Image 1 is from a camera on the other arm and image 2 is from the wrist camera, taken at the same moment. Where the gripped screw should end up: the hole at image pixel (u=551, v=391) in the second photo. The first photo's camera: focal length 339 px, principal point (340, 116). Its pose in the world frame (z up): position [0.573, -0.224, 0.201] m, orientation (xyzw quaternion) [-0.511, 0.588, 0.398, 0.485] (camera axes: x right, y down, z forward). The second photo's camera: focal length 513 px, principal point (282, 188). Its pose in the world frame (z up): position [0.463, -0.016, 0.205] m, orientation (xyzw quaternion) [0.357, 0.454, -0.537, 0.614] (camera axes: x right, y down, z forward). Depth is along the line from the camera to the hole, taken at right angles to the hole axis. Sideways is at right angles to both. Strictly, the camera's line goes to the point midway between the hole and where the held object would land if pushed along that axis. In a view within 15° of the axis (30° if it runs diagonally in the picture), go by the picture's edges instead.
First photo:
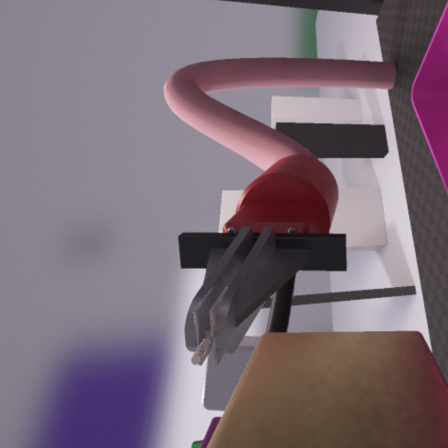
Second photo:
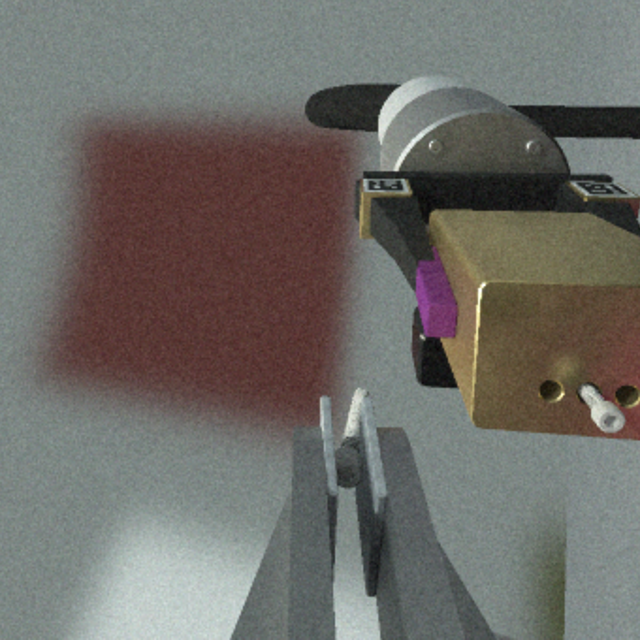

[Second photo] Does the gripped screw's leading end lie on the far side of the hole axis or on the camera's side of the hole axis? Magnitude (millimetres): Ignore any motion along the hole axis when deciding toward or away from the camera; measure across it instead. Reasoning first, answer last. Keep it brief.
Tip at (362, 395), hole at (551, 391)
Gap along the axis ≈ 9.6 mm
Pushed straight in, it lands at (361, 368)
Its miss has a component of 73.5 px towards the camera
Scale that way ≈ 4.8 px/mm
Offset = 73.5 / 4.8 = 15.3 mm
Answer: Camera's side, 15.3 mm
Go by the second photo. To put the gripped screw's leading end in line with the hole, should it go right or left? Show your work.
Tip at (362, 395), hole at (551, 391)
Gap along the axis ≈ 9.6 mm
Pushed straight in, it lands at (361, 368)
Its miss has a component of 170.5 px left
Scale that way ≈ 5.21 px/mm
Offset = 170.5 / 5.21 = 32.7 mm
Answer: Right
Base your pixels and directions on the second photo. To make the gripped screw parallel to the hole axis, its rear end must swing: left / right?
Right
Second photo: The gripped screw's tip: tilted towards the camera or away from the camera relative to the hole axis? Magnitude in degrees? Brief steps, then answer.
Tip at (362, 395)
20 mm back along its center line: (347, 462)
If it were straight, that would be at (365, 474)
The difference has a component of 15.0 px towards the camera
At about 6.46 px/mm, that's 15.0 / 6.46 = 2.3 mm
Its rear end leans asin(2.3 / 20) = 7° that way, so its tip points away from the camera
Answer: Away, 7°
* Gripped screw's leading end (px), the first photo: (195, 359)
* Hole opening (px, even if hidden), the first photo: (308, 367)
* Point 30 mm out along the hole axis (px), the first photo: (315, 321)
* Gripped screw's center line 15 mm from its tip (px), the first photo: (207, 340)
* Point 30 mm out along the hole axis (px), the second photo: (636, 516)
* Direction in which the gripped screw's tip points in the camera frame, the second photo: [0.26, -0.10, 0.96]
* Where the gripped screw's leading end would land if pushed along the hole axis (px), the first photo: (181, 378)
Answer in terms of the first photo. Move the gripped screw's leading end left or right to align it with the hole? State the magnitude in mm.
Right, 31.3 mm
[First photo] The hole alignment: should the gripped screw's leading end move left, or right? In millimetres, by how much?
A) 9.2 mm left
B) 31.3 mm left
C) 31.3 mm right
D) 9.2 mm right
C
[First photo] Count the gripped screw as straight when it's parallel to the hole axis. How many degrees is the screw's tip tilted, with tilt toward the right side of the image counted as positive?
5°
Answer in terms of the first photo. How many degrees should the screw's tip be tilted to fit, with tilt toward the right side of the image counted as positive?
-5°
